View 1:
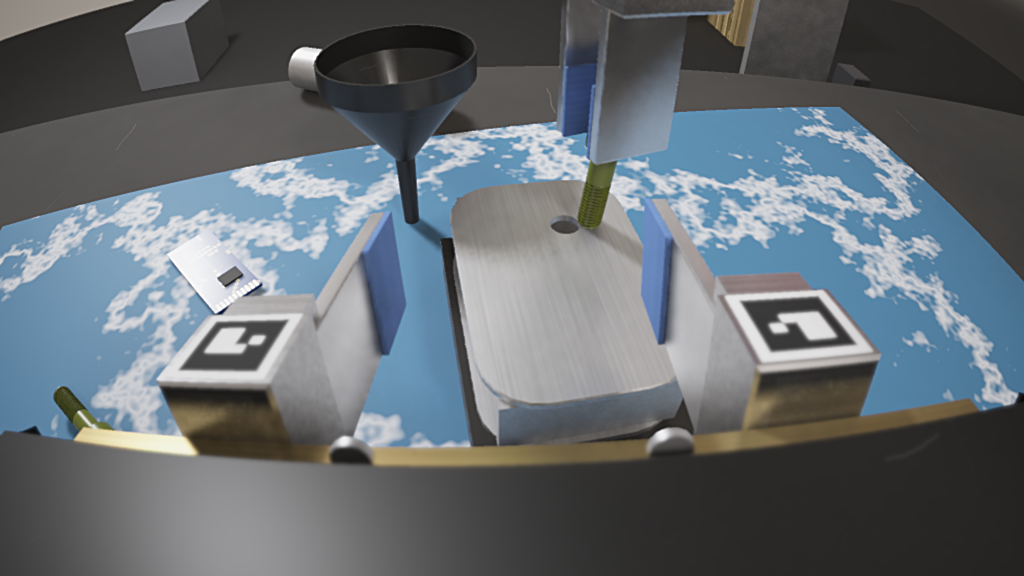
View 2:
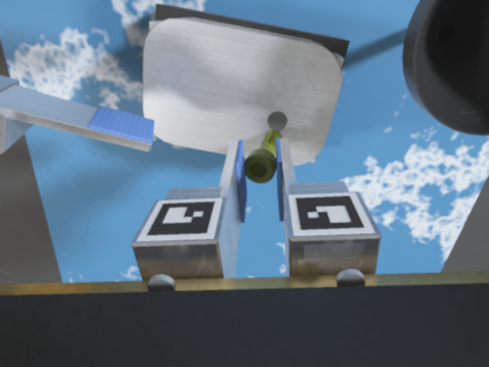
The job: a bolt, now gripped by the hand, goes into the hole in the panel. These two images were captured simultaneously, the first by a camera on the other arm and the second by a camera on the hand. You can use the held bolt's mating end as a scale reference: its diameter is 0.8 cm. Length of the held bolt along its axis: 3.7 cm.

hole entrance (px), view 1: [564, 224]
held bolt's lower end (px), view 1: [589, 220]
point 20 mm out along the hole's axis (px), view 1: [570, 171]
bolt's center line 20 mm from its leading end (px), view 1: [600, 173]
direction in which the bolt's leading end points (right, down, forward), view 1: [-0.06, 0.61, 0.79]
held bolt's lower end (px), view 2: [274, 137]
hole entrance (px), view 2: [277, 121]
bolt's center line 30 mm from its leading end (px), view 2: [262, 163]
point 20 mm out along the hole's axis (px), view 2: [277, 135]
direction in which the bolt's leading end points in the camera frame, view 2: [0.22, -0.46, 0.86]
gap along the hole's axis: 0.7 mm
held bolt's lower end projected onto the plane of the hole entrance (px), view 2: [274, 137]
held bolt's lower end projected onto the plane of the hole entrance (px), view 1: [588, 221]

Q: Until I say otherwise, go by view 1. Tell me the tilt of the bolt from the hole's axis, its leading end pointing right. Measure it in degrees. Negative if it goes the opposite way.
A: -4

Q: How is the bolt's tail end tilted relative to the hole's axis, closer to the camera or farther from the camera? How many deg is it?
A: closer, 7°

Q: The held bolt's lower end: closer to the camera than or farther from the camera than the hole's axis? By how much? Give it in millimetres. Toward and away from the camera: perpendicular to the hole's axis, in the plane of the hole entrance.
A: farther, 2.8 mm

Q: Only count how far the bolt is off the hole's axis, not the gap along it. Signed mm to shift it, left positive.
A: 7.3 mm

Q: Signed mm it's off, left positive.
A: -7.3 mm

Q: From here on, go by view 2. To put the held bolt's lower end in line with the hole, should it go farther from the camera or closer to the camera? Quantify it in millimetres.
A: closer, 7.7 mm

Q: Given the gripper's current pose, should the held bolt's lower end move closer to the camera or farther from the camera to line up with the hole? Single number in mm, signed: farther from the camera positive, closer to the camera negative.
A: -7.7

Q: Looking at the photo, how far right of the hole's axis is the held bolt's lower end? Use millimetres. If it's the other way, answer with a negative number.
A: -1.3
